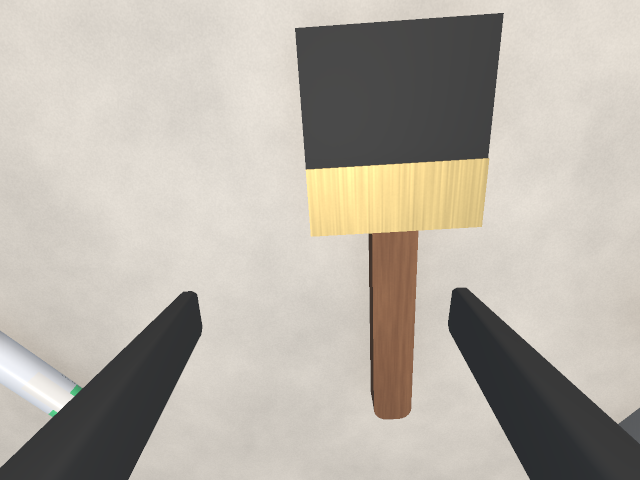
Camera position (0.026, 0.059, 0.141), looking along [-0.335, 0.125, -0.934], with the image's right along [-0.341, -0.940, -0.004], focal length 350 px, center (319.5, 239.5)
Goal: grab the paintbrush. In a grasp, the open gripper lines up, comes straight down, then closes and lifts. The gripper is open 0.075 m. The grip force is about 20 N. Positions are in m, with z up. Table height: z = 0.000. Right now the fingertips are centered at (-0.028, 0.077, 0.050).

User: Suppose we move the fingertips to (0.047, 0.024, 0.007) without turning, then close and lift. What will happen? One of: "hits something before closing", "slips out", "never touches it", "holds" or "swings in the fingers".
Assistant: slips out

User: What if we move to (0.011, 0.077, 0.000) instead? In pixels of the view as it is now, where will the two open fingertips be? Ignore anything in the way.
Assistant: (196, 163) and (385, 160)

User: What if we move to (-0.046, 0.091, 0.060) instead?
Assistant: (176, 393) and (429, 390)
